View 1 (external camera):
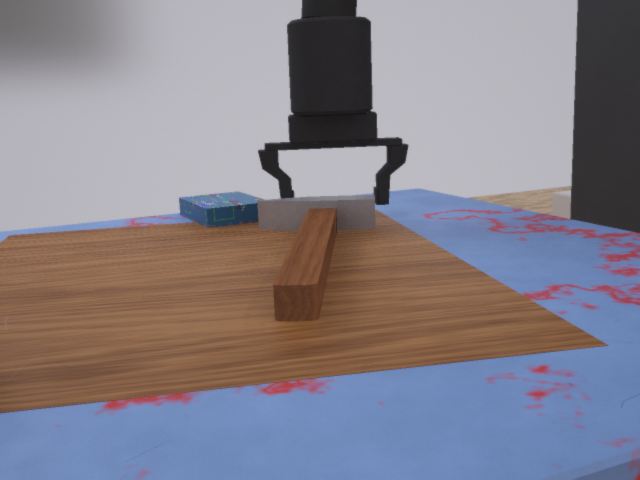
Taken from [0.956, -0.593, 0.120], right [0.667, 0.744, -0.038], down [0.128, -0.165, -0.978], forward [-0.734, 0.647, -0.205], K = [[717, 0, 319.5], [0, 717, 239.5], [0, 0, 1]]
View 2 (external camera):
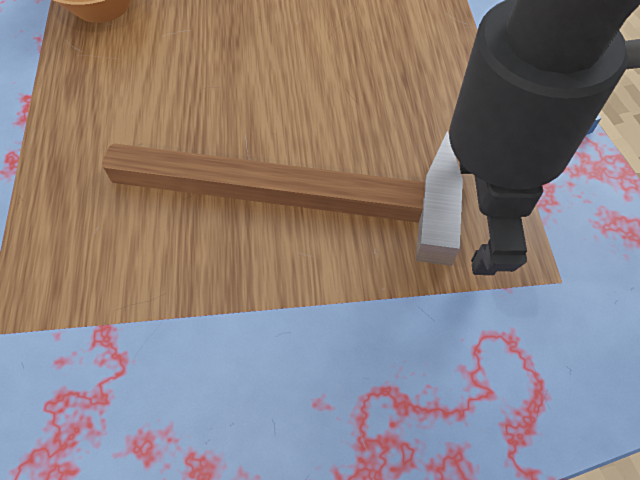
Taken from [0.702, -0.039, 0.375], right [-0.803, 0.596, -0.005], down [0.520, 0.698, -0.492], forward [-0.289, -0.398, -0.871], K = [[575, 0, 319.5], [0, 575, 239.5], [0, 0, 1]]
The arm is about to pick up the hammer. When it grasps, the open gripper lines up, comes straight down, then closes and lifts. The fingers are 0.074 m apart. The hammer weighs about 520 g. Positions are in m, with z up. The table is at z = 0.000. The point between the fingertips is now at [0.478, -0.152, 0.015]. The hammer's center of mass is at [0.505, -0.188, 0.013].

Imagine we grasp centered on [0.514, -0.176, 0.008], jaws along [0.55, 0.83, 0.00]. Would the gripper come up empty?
No.
